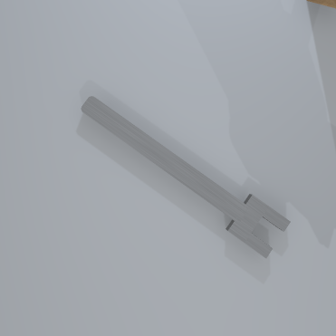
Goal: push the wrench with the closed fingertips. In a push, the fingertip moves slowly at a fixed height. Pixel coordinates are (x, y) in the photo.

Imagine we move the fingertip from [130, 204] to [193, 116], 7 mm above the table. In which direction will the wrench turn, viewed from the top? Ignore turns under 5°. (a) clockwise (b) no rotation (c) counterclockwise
a
